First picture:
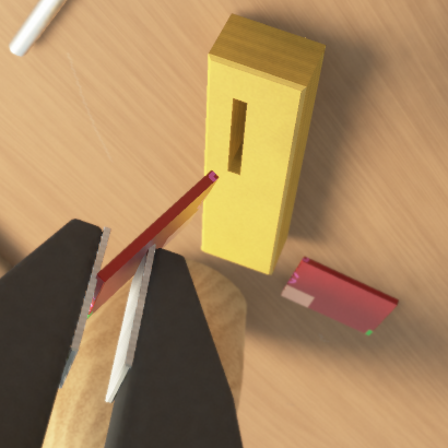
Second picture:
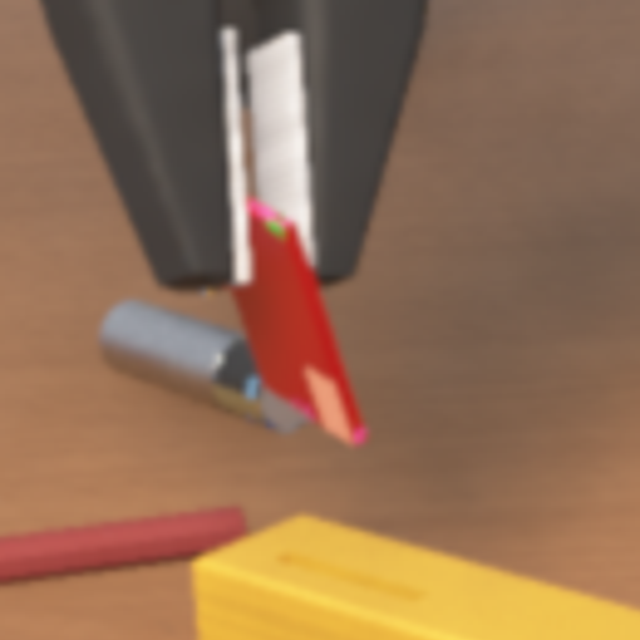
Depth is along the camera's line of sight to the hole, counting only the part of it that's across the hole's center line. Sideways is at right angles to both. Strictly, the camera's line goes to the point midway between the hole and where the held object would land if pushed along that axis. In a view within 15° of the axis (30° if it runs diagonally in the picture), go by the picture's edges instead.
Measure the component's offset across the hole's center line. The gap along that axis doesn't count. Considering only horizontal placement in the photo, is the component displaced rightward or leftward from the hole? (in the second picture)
It's displaced leftward.
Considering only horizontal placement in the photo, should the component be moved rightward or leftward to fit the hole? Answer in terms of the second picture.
It should be moved rightward.
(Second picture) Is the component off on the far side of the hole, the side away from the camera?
Yes
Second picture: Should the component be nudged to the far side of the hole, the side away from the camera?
No
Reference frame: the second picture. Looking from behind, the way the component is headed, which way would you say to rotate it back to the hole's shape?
Counterclockwise.
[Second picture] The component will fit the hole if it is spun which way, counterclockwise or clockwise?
counterclockwise
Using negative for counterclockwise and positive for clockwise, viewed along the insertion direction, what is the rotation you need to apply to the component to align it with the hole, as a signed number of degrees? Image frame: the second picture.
-18°
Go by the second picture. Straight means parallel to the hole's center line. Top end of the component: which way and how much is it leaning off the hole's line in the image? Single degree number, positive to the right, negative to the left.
-13°
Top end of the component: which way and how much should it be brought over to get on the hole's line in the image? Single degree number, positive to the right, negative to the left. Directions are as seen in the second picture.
13°
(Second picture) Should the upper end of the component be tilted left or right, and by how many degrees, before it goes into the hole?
Right, 13 degrees
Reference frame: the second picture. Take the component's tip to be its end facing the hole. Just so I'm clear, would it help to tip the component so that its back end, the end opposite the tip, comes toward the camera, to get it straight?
No
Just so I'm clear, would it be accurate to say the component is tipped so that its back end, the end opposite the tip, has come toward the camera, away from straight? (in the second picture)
Yes
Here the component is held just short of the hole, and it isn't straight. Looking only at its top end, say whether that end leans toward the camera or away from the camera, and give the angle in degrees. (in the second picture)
Toward the camera, 12°
